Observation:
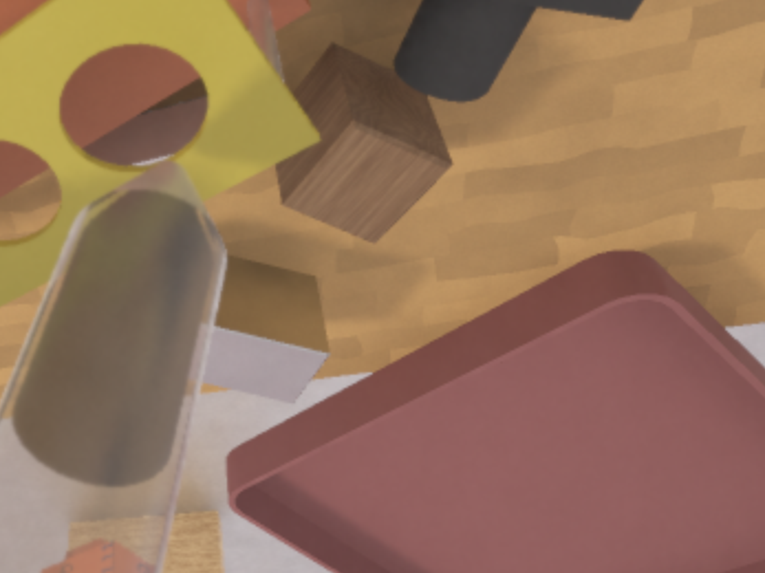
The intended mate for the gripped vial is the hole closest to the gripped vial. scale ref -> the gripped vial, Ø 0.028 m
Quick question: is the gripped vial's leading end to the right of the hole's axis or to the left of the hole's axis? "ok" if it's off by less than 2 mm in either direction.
right
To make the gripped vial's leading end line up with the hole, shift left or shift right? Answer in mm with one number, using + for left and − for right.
7
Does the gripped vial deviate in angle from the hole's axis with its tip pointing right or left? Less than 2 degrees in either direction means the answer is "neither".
right
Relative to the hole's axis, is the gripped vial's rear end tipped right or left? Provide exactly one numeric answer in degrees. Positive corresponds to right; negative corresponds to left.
-11
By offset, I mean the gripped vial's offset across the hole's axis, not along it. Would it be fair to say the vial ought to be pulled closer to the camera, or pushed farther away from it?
pulled
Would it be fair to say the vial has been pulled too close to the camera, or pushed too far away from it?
pushed
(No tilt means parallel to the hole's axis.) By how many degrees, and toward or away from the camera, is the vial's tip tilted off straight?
3 degrees, away from the camera.
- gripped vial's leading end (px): [169, 176]
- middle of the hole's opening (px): [132, 111]
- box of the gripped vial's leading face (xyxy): [151, 161, 187, 191]
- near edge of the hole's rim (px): [131, 43]
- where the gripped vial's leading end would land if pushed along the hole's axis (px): [169, 150]
